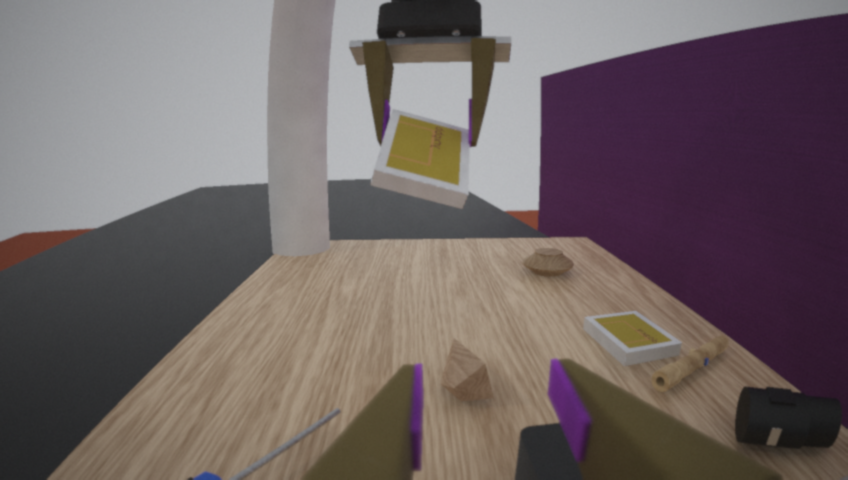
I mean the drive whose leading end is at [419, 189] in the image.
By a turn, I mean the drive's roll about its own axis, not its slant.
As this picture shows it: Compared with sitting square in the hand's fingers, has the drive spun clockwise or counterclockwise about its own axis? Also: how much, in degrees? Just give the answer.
clockwise, 18 degrees
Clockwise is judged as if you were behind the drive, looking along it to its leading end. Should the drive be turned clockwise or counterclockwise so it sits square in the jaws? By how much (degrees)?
clockwise, 18 degrees
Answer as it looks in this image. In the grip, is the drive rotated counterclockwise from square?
no
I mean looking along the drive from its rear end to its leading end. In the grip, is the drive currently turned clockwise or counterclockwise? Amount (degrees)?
counterclockwise, 18 degrees
